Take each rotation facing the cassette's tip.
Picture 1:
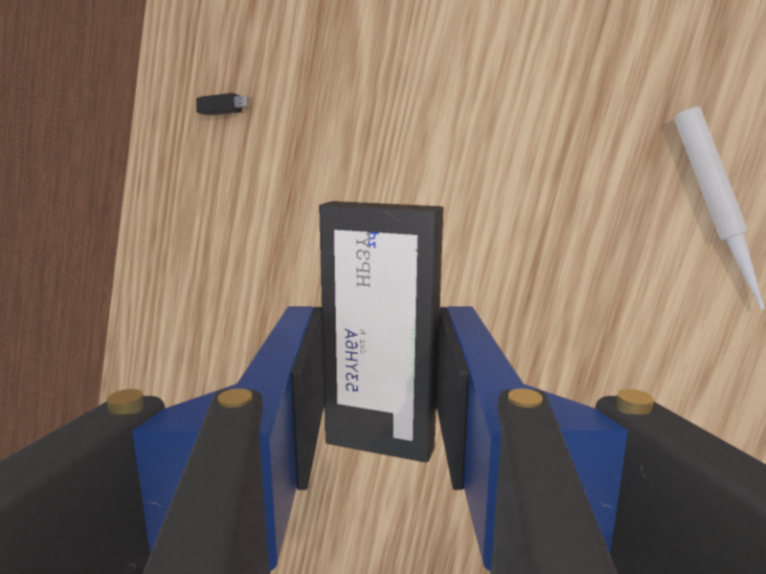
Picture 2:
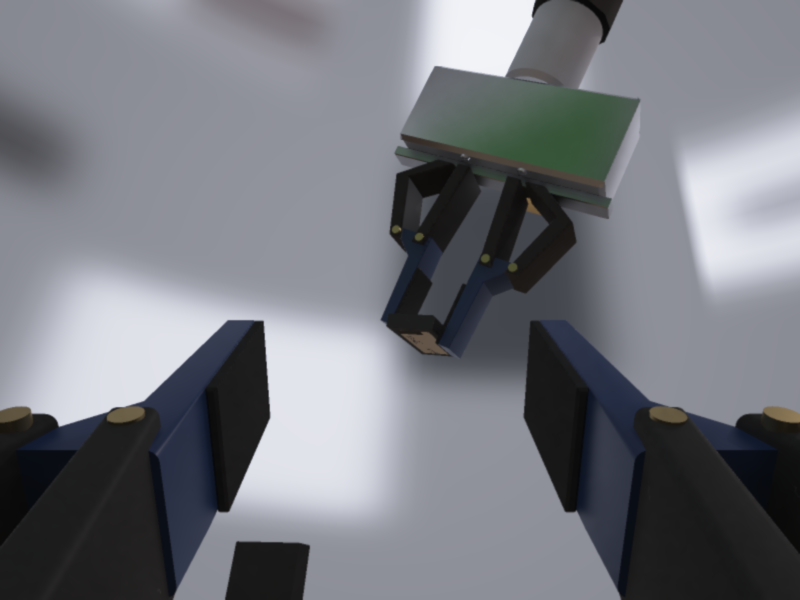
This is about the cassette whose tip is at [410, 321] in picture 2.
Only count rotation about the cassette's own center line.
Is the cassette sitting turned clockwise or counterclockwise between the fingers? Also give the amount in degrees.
counterclockwise, 18.1°
